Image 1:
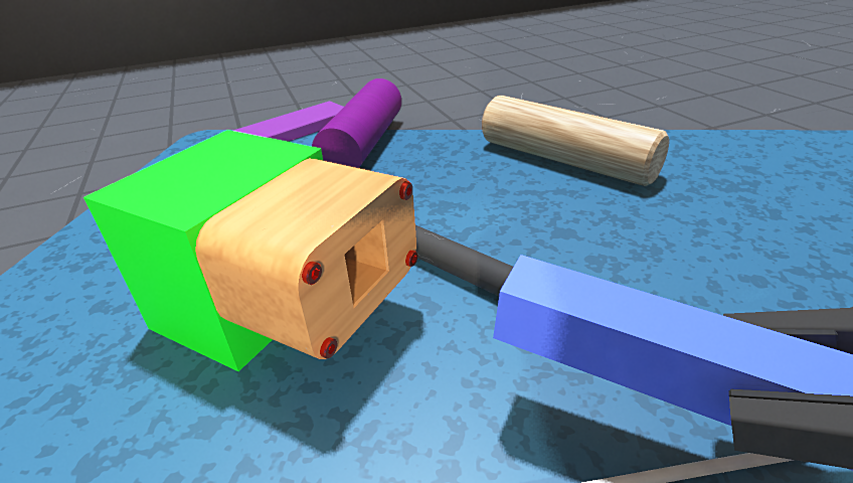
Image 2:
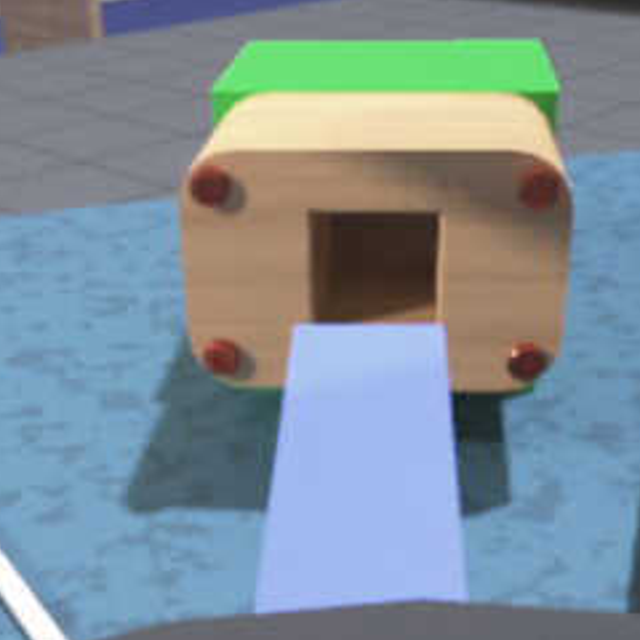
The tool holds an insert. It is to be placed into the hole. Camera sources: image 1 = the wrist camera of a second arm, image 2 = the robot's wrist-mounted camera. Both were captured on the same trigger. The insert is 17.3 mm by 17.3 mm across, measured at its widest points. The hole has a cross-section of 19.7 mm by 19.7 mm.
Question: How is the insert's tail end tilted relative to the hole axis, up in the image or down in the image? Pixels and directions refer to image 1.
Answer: Down
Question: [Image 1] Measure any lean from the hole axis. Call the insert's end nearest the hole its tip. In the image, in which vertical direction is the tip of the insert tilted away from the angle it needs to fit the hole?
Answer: Up
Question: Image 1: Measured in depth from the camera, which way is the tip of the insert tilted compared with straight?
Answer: Toward the camera
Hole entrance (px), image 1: (368, 263)
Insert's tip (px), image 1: (507, 296)
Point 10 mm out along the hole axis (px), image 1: (395, 271)
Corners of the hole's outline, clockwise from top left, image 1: (345, 254), (382, 222), (388, 270), (354, 305)
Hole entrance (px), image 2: (375, 276)
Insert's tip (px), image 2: (368, 389)
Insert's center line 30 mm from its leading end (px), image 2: (364, 540)
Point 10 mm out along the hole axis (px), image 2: (372, 299)
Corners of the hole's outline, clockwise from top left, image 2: (311, 214), (440, 214), (436, 335), (314, 333)
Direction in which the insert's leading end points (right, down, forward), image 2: [0.05, -0.57, 0.82]
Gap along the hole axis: 45.9 mm
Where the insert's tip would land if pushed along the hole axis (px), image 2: (383, 261)
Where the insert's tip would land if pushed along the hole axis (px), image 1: (369, 255)
